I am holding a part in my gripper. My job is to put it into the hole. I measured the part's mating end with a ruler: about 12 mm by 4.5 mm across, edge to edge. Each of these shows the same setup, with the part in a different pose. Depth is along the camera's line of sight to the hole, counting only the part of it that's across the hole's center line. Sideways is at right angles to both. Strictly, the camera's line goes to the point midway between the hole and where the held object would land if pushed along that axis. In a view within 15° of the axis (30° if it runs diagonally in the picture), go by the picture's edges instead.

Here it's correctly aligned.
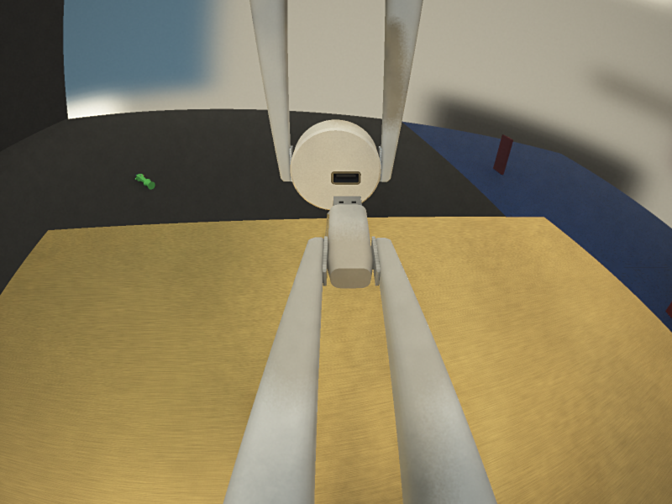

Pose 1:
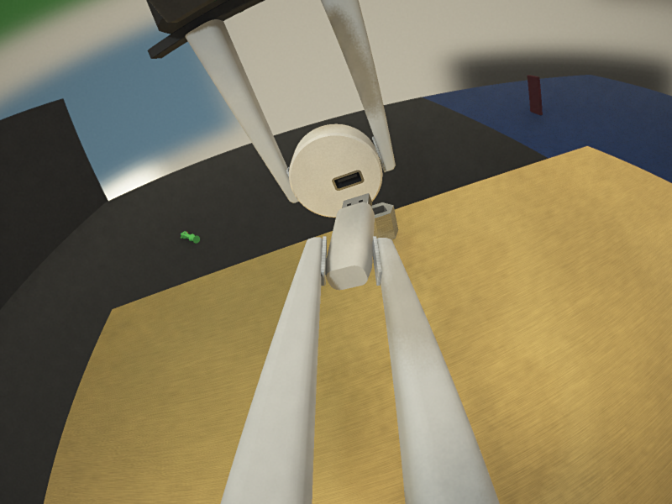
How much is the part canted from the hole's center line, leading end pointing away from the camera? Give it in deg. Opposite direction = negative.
1
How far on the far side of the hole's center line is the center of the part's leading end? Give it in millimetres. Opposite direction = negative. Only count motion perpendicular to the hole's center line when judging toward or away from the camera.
1.8
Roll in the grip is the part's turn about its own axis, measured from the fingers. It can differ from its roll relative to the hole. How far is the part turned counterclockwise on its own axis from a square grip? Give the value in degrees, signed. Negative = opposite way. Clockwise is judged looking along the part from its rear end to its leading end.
23
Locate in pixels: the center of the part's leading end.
[357, 201]
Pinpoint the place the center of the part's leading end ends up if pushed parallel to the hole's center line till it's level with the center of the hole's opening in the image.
[355, 183]
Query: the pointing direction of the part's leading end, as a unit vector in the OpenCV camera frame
[0.11, -0.58, 0.81]

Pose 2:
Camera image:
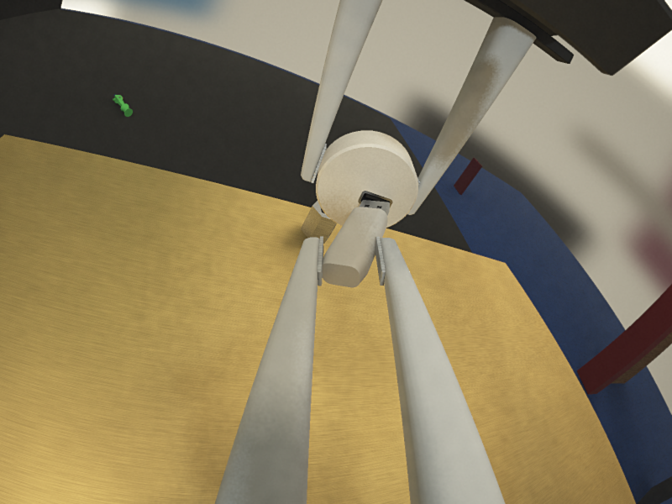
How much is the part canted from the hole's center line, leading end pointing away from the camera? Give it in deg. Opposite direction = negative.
9
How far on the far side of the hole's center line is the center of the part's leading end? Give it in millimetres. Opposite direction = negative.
-0.2
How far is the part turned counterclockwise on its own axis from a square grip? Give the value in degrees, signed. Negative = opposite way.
4
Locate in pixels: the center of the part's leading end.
[376, 205]
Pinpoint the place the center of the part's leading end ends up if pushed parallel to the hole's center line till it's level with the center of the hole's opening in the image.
[375, 201]
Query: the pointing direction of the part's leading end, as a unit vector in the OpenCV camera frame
[0.31, -0.52, 0.79]

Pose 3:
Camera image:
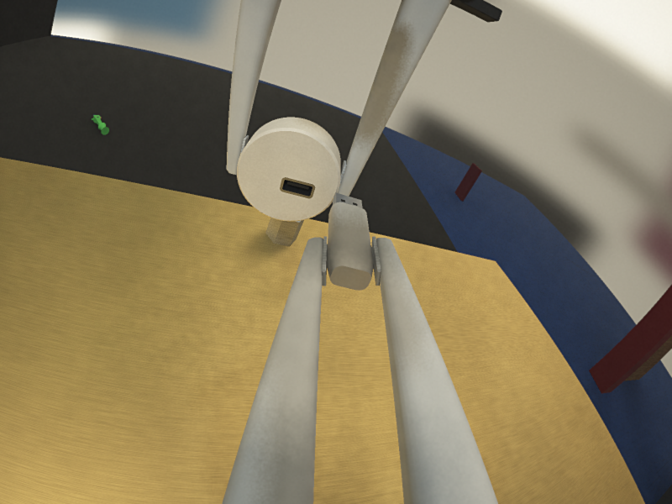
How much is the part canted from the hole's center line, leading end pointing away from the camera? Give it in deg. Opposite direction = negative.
2
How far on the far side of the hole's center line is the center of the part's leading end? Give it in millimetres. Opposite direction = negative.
3.3
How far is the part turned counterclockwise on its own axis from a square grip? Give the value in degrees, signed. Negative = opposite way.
-18
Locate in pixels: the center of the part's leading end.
[347, 200]
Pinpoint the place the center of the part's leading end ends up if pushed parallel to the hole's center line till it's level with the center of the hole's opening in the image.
[347, 199]
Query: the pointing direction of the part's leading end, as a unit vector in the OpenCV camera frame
[0.00, -0.58, 0.81]

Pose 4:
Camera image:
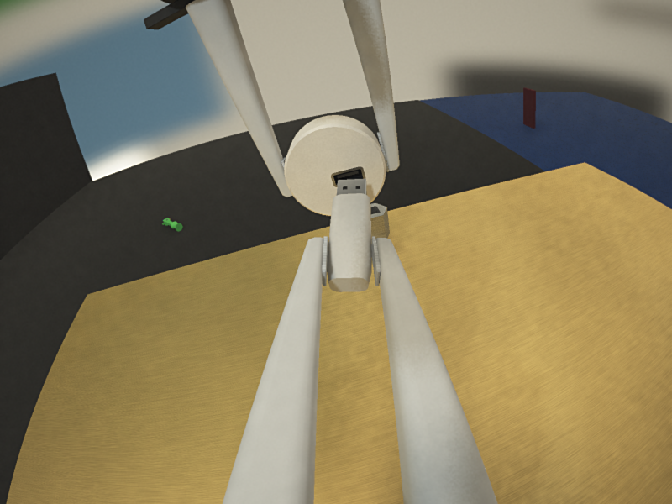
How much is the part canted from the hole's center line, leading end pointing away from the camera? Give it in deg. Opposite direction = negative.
-14
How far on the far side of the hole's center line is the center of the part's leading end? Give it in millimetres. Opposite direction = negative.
-0.7
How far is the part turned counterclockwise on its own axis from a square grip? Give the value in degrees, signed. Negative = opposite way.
7
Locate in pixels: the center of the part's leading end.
[352, 183]
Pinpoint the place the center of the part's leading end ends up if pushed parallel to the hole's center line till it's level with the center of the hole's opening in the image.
[351, 175]
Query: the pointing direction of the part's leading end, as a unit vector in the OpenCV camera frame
[0.05, -0.77, 0.64]

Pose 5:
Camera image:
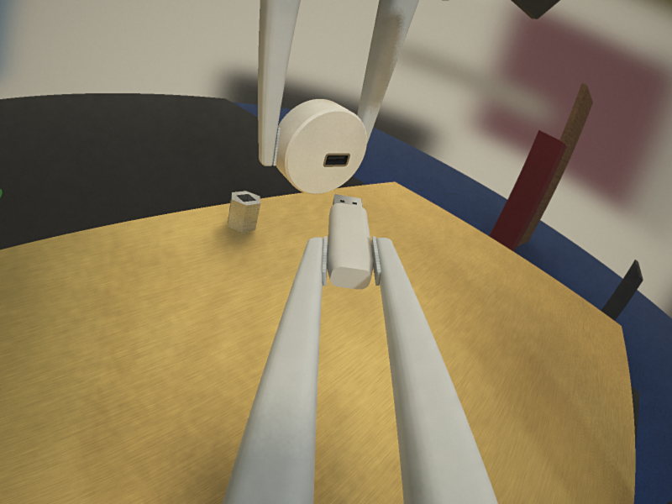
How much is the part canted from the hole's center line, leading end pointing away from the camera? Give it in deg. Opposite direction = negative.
28
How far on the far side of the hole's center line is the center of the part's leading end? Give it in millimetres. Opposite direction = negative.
-1.3
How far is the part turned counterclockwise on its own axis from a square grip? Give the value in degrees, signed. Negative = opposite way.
-11
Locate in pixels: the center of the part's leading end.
[347, 200]
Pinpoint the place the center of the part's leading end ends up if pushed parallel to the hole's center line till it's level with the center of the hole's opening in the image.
[320, 175]
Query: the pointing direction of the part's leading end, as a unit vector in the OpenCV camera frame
[0.00, -0.58, 0.81]

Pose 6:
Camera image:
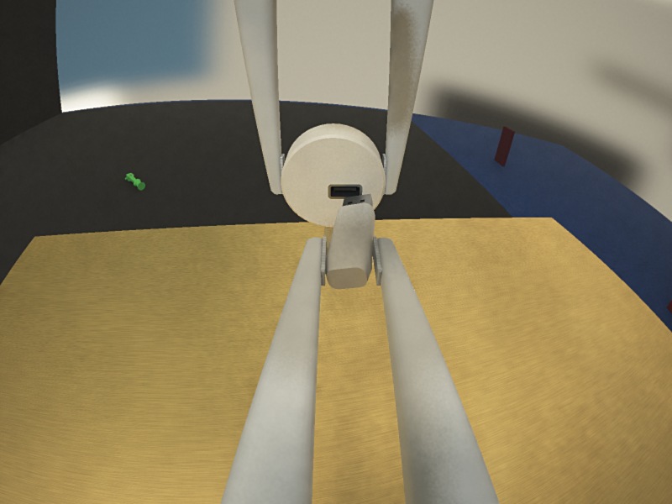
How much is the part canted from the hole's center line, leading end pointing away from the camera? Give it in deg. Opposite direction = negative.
2
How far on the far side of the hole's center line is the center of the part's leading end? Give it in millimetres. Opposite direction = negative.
3.8
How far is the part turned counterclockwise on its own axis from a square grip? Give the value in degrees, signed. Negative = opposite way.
14
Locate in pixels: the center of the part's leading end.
[358, 199]
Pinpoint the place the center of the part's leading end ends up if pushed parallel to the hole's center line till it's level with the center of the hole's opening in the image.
[358, 198]
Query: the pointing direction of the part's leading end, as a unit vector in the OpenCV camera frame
[0.12, -0.59, 0.80]

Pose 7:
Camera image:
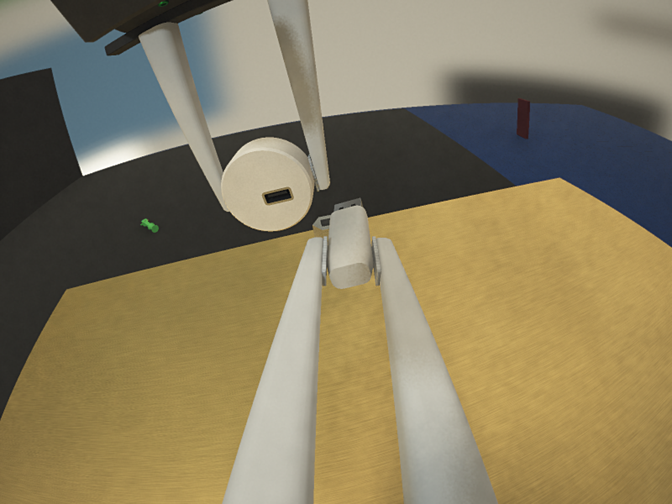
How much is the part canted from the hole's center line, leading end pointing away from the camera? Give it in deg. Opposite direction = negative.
4
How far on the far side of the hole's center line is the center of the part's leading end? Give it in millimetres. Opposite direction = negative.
-6.6
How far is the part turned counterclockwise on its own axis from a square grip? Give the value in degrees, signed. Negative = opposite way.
18
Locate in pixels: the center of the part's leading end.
[348, 205]
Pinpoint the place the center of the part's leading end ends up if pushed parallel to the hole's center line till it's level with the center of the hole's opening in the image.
[348, 193]
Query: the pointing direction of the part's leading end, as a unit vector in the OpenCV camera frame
[0.01, -0.53, 0.85]
